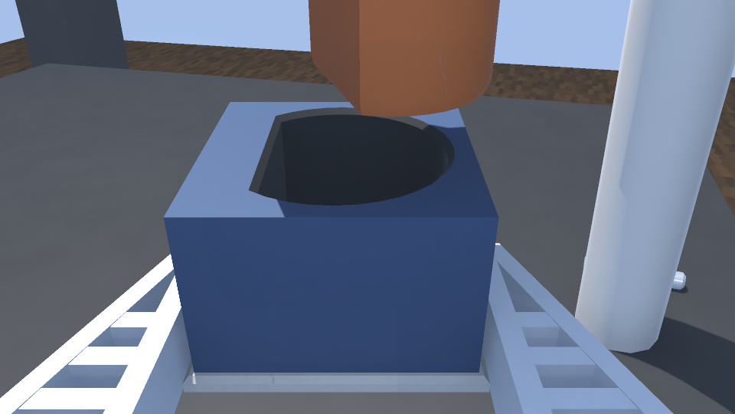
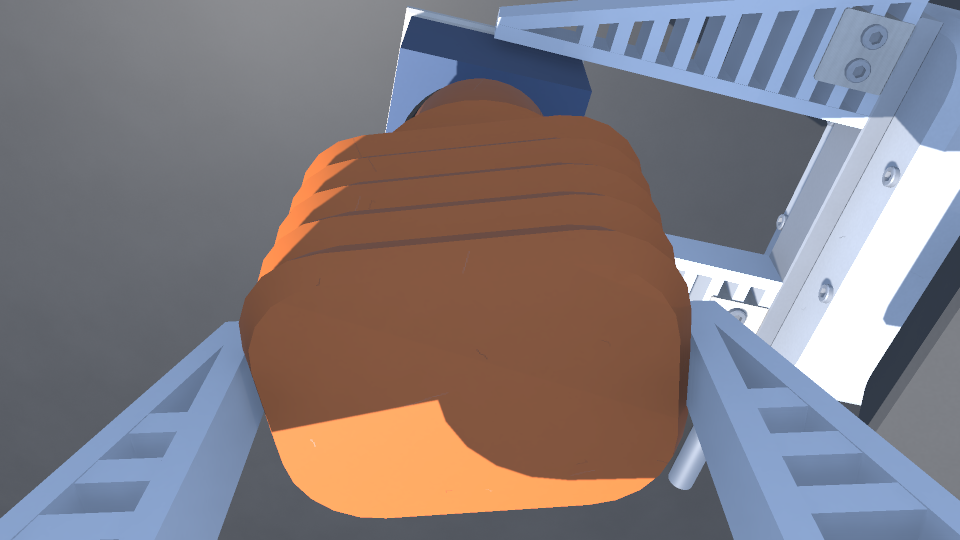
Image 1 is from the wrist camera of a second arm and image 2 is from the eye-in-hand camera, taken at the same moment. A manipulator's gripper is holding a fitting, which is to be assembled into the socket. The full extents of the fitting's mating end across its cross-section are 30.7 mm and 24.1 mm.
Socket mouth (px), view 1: (338, 148)
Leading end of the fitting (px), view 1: (388, 81)
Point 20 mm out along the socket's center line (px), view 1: (334, 19)
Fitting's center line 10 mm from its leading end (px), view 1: (389, 13)
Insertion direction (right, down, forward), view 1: [0.00, 0.87, 0.50]
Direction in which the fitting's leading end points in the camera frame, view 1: [0.00, 0.87, 0.50]
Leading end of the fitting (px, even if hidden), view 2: (479, 145)
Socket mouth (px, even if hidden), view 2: (475, 158)
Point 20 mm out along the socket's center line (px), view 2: (474, 197)
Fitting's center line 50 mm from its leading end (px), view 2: (474, 268)
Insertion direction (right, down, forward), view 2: [0.01, -0.53, 0.85]
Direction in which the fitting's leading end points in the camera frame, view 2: [0.01, -0.53, 0.85]
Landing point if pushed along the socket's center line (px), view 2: (480, 127)
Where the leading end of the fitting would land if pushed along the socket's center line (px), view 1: (387, 146)

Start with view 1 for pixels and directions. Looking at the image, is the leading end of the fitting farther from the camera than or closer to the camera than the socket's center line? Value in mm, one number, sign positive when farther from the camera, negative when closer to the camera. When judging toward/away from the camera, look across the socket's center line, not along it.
+0.7

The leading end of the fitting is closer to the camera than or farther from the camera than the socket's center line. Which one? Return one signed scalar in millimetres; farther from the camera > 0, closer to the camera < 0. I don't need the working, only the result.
+0.7

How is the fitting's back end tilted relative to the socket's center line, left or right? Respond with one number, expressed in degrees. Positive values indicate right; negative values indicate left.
0

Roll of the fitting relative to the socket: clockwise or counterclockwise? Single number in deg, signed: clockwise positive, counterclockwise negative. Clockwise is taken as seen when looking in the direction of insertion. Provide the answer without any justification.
-19
